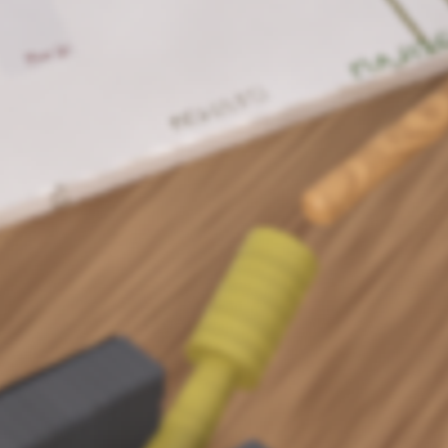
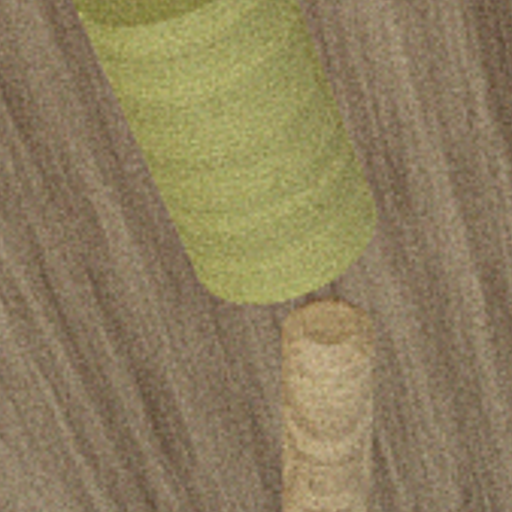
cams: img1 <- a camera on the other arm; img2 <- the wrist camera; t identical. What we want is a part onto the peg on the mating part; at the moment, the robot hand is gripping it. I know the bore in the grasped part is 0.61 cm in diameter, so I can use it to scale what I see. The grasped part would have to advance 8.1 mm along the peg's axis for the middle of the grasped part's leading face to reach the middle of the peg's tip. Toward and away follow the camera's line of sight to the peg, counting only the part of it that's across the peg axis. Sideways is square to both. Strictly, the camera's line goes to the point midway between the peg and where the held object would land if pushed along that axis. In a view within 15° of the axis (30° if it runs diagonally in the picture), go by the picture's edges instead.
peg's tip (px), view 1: (311, 212)
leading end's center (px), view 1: (284, 251)
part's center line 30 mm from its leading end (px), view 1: (188, 428)
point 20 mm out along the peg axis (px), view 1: (212, 291)
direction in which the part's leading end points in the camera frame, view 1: [0.36, -0.76, 0.53]
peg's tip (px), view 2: (328, 322)
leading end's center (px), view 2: (286, 240)
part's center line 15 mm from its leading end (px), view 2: (202, 38)
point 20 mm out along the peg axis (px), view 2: (330, 96)
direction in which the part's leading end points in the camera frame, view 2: [0.29, 0.76, 0.58]
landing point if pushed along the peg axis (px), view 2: (287, 325)
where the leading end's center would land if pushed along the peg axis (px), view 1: (324, 220)
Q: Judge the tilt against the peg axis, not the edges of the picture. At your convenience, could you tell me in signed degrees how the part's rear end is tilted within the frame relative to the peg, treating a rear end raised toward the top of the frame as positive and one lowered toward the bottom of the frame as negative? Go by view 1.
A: -20°
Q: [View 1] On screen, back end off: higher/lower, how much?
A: Lower, 20°
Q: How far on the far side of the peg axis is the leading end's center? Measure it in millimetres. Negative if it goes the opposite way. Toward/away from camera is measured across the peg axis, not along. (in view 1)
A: -1.5
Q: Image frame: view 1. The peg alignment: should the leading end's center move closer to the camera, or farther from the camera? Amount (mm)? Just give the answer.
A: farther, 1.5 mm
